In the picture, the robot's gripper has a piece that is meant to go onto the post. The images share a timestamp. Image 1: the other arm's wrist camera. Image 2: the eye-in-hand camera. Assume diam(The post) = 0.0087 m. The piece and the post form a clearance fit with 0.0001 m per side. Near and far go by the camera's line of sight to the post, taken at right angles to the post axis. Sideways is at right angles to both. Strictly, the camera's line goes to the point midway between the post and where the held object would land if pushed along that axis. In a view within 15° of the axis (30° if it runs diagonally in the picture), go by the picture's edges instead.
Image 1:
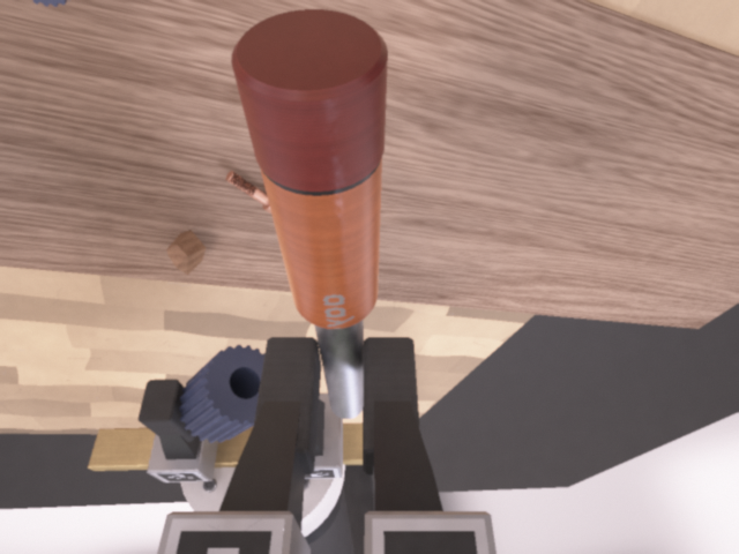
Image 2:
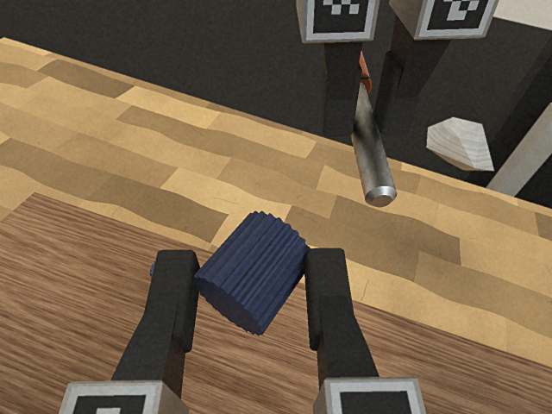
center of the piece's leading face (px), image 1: [245, 382]
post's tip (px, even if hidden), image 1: [347, 404]
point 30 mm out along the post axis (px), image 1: [351, 436]
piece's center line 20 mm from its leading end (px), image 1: [219, 402]
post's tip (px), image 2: [382, 201]
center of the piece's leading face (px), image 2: [278, 240]
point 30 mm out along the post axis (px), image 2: [408, 305]
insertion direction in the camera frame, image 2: [-0.01, -0.78, 0.62]
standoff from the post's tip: 6.6 mm
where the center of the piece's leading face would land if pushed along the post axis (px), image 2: [278, 221]
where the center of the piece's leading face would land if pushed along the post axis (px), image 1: [239, 373]

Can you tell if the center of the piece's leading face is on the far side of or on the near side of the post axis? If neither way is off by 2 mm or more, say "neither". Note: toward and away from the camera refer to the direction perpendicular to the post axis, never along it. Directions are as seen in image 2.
far side

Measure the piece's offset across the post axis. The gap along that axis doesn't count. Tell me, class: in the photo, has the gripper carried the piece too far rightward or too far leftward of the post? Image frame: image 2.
It has carried it too far leftward.

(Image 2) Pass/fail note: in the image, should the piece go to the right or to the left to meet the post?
To the right

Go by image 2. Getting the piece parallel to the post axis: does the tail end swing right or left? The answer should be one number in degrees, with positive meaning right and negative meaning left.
+34

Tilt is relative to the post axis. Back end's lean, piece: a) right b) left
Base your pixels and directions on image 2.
b
